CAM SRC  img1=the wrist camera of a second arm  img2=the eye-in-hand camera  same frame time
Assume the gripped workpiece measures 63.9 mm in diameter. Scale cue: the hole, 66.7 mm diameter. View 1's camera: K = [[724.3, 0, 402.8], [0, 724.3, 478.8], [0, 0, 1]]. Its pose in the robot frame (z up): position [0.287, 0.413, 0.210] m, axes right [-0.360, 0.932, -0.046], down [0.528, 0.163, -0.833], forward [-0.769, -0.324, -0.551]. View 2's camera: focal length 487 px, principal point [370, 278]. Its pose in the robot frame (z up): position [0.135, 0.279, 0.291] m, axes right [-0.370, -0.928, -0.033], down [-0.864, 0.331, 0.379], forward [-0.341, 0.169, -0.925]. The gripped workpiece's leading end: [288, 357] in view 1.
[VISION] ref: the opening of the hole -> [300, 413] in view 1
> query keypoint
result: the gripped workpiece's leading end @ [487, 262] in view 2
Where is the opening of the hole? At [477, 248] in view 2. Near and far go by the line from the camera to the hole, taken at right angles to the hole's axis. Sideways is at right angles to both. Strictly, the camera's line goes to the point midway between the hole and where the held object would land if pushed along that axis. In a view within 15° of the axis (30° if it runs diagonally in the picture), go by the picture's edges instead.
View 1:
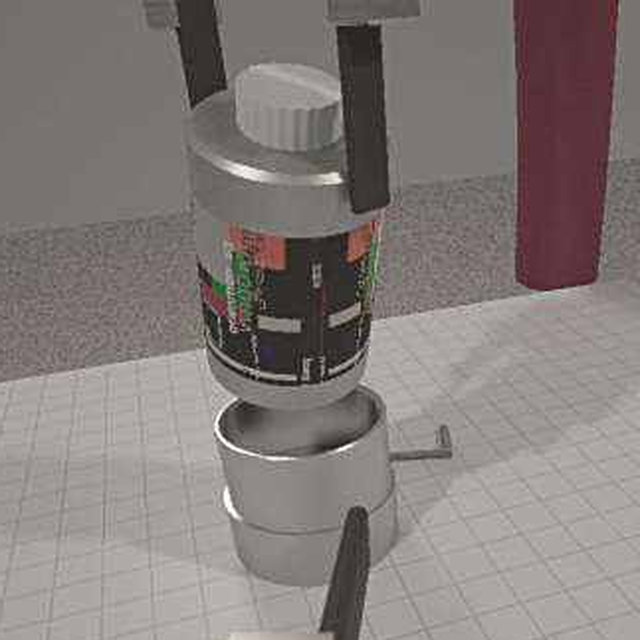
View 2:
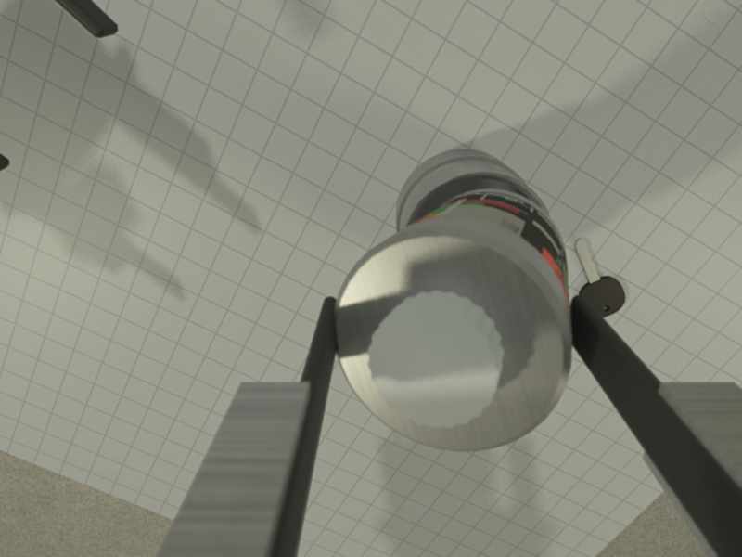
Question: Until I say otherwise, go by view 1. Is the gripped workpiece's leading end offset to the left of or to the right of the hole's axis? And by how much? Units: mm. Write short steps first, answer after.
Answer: Leading end at [288, 357], hole at [300, 413]
Gap along the axis ≈ 26.8 mm
Pushed straight in, it lands at [296, 415]
Its miss has a component of 4.5 px left
Scale that way ≈ 2.35 px/mm
Offset = 4.5 / 2.35 = 1.9 mm
Answer: Left, 1.9 mm
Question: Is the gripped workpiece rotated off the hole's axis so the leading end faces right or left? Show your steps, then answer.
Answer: Leading end at [288, 357]
50 mm back along its center line: [289, 250]
If it were straight, that would be at [270, 232]
The difference has a component of 16.0 px right
At about 2.78 px/mm, that's 16.0 / 2.78 = 5.8 mm
Its tail end leans asin(5.8 / 50) = 7° that way, so its leading end points left
Answer: Left
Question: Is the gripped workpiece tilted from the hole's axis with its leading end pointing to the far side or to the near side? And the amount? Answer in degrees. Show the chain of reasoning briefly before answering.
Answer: If it were straight, the gripped workpiece would be seen about 67° from end-on
It's seen about 49° from end-on
Its tail end leans 67 - 49 = 18° to the near side, so its leading end points to the far side
Answer: Far side, 18°
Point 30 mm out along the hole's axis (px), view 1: [291, 348]
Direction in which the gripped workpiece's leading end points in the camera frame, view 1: [-0.13, 0.64, 0.76]
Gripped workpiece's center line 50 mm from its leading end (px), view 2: [468, 297]
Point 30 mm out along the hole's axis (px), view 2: [488, 270]
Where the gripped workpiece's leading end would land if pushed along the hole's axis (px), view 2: [477, 243]
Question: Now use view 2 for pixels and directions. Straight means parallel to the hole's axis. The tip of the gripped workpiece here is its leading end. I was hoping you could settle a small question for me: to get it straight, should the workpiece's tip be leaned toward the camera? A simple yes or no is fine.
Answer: Yes
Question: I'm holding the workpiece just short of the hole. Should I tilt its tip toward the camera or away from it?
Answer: Toward the camera.
